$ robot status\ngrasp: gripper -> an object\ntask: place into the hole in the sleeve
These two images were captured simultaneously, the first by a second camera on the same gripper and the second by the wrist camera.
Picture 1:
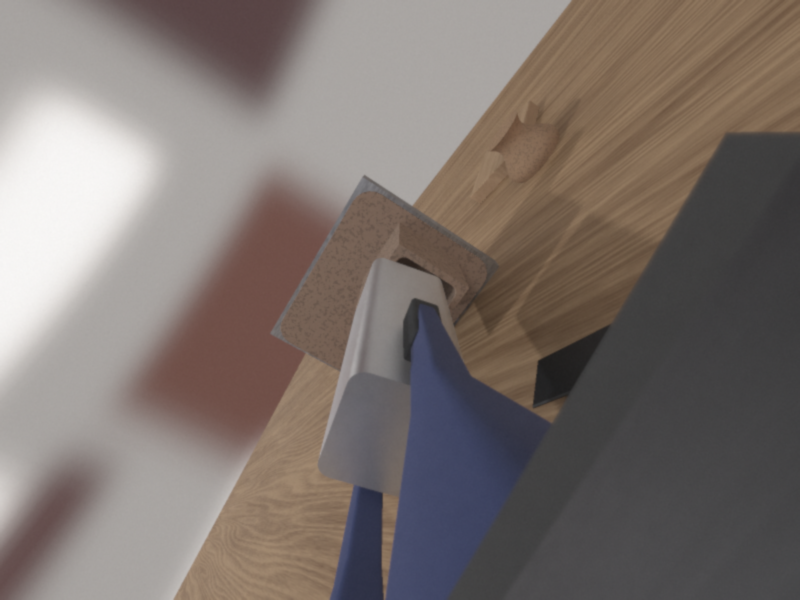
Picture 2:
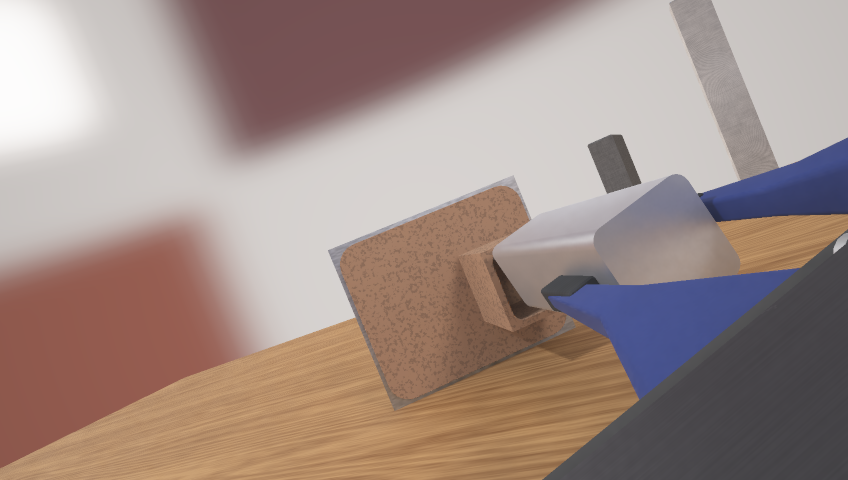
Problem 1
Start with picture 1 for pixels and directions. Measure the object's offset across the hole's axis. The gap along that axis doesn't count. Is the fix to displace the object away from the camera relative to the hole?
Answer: Yes

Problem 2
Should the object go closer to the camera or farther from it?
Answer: Farther

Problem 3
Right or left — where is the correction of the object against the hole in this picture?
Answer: Right

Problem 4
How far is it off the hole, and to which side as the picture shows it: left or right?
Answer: 5.7 mm to the left

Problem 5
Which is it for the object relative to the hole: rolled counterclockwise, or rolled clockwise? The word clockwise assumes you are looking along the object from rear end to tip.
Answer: Counterclockwise

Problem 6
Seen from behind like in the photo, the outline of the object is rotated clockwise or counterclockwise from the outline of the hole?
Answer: counterclockwise
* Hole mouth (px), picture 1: [411, 299]
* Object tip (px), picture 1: [397, 299]
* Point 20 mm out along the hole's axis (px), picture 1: [412, 318]
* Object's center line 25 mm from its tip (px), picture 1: [397, 325]
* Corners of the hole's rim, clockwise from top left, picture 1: [401, 254], [458, 290], [420, 341], [365, 309]
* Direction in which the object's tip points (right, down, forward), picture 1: [0.00, -0.36, 0.93]
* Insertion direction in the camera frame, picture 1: [0.00, -0.36, 0.93]
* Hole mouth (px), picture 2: [534, 276]
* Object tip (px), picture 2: [538, 259]
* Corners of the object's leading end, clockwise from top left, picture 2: [488, 250], [545, 209], [585, 268], [530, 310]
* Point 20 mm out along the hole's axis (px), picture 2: [553, 276]
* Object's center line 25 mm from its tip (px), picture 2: [563, 258]
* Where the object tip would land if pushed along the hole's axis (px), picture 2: [528, 260]
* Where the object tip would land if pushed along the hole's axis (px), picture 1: [398, 290]

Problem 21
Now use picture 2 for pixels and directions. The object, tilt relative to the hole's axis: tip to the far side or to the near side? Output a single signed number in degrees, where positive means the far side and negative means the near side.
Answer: 0.0

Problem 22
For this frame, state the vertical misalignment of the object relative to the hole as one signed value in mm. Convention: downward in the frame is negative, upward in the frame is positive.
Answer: +6.8 mm
